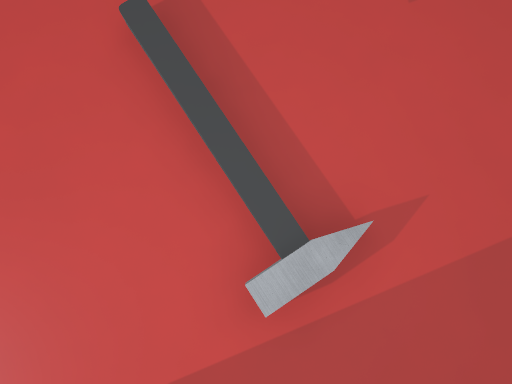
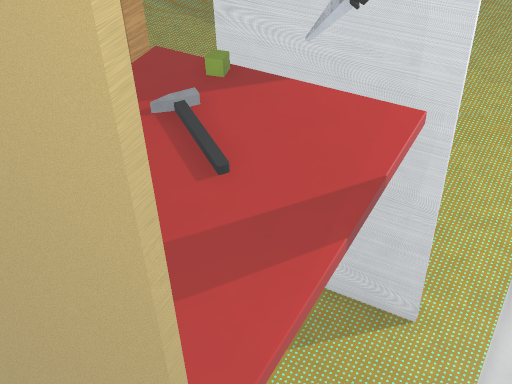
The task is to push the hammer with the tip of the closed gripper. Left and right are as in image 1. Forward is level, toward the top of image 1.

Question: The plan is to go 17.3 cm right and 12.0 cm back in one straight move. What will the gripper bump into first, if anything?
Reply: Nothing
